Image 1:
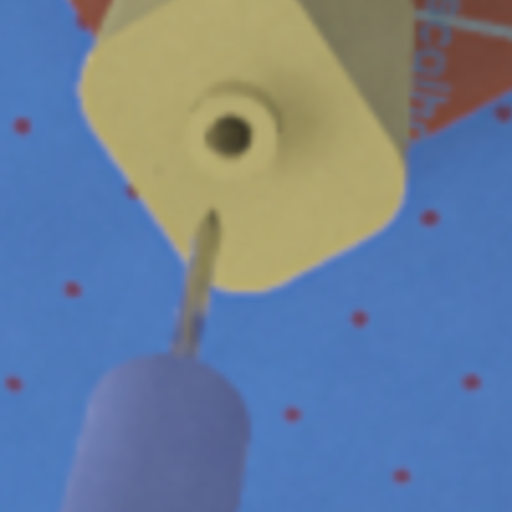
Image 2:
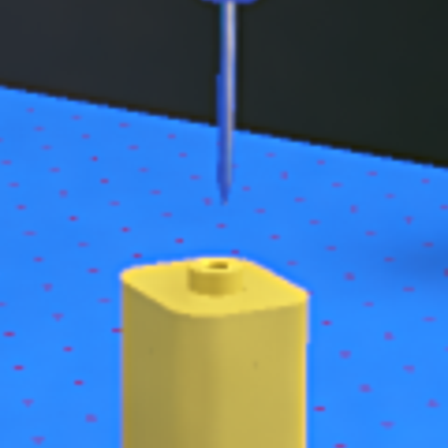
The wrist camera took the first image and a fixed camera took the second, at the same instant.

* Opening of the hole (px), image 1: (231, 137)
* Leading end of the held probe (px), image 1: (213, 210)
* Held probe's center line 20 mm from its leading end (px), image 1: (184, 348)
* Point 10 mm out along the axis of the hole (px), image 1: (219, 185)
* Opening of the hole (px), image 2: (216, 265)
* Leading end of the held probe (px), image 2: (224, 204)
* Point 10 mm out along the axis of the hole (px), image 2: (216, 192)
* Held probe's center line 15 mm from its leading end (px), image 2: (226, 92)
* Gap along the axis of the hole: 7.5 mm
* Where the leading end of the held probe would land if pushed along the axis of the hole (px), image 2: (224, 259)
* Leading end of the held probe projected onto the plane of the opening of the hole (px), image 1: (222, 173)
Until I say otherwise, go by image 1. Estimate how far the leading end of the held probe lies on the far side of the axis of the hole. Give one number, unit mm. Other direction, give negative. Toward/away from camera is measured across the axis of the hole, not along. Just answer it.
+3.2
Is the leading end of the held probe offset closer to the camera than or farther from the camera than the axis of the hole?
Farther
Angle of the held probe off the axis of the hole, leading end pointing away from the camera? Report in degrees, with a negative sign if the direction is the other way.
-5.9
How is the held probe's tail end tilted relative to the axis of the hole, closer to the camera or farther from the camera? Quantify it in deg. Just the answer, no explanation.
5.9° farther
